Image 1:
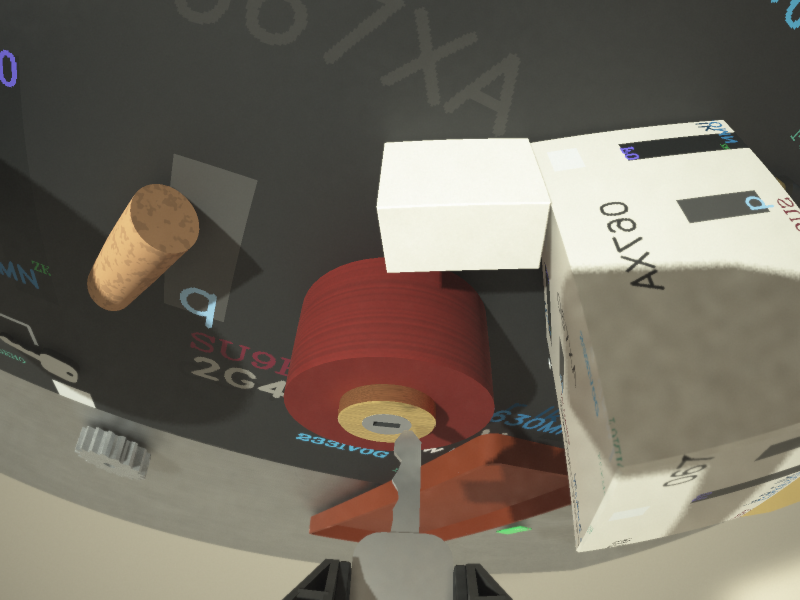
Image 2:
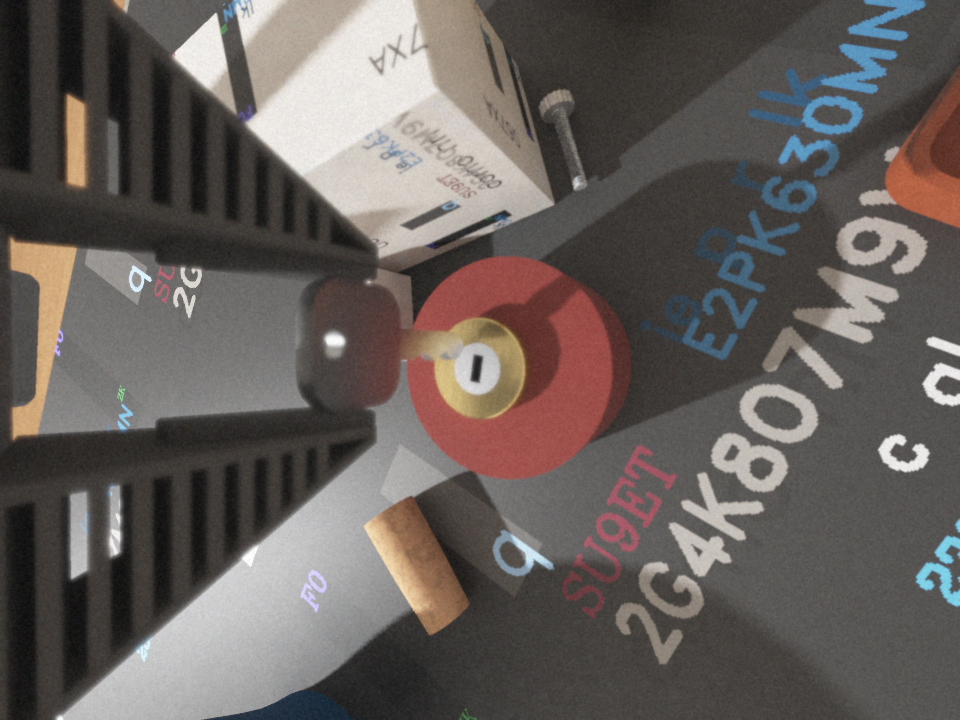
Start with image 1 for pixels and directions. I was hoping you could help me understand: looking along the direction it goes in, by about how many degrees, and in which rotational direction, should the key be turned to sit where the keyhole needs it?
8° clockwise
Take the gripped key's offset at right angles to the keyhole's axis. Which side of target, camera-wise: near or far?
Near.
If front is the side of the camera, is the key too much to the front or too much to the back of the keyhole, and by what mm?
Too much to the front, 3.4 mm.
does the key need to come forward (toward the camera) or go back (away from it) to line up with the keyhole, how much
back, 3.4 mm
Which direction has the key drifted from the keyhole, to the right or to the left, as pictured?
It has drifted to the right.
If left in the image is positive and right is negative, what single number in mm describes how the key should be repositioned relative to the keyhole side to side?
+5.3 mm
